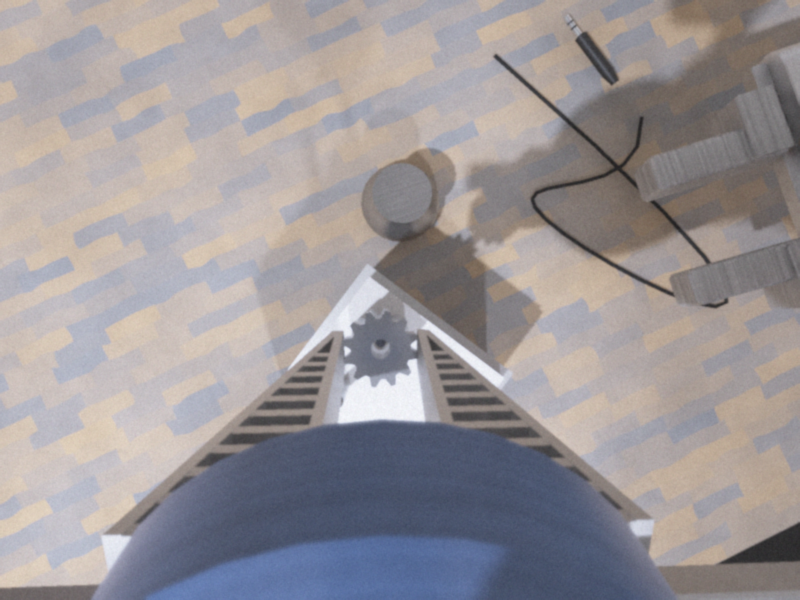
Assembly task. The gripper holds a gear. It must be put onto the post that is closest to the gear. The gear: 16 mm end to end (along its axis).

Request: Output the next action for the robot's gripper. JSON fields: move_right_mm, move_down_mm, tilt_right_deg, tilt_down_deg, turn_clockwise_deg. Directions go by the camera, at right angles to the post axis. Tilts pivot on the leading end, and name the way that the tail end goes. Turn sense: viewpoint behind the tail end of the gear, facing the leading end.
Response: {"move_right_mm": 0.0, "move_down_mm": 0.0, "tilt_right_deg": 0, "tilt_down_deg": 0, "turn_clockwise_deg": 0}
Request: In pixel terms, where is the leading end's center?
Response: (380, 344)
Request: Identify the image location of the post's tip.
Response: (380, 342)
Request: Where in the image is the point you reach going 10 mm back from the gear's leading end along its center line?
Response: (380, 347)
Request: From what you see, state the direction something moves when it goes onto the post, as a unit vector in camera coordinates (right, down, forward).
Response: [-0.04, 0.00, 1.00]
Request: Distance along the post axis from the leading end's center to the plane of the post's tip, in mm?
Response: Hard to tell when looking along the axis: probably 0 to 14 mm. A look from the side would settle it.
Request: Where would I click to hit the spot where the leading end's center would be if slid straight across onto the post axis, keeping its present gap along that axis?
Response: (380, 344)
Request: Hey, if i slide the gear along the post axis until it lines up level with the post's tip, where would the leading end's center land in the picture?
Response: (380, 342)
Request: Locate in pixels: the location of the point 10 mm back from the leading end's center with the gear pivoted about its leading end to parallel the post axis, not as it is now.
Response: (380, 347)
